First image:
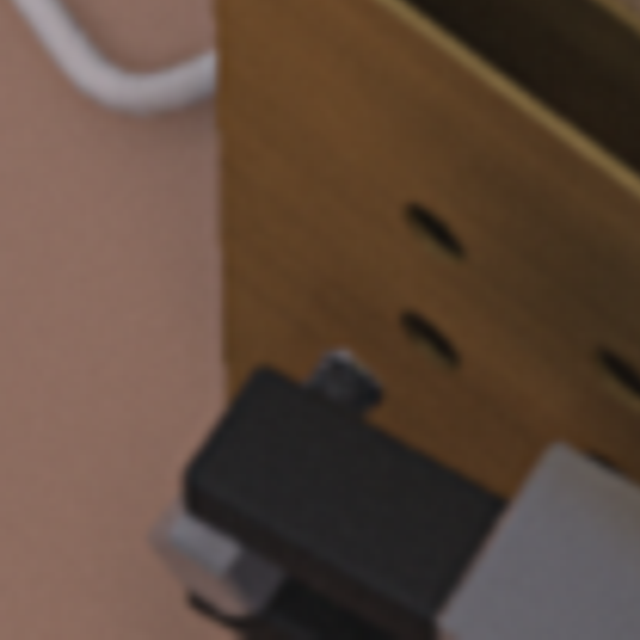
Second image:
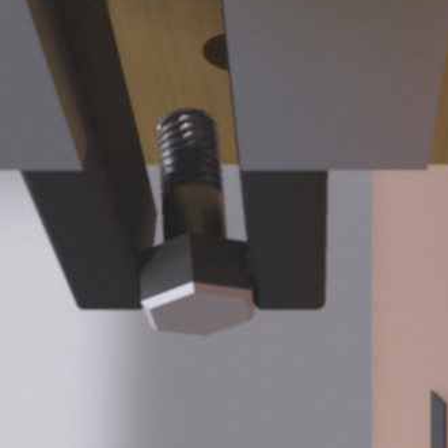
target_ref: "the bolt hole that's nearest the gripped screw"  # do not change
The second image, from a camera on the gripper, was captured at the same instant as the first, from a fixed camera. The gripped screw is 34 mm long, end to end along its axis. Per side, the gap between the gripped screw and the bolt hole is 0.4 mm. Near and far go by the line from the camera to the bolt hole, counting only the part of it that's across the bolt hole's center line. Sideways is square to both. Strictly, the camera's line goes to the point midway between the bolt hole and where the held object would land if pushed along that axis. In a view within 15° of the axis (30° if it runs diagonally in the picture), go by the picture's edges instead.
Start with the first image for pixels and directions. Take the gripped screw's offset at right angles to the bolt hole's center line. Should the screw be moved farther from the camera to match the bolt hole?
Yes
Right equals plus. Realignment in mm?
4 mm
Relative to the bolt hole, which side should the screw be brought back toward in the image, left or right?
Right
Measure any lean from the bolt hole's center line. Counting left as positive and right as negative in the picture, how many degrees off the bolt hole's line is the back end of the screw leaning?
-6°
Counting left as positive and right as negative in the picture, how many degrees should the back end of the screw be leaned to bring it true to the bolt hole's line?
6°
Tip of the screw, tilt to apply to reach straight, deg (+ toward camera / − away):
-5°
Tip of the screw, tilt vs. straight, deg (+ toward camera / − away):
5°
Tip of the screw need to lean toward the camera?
No
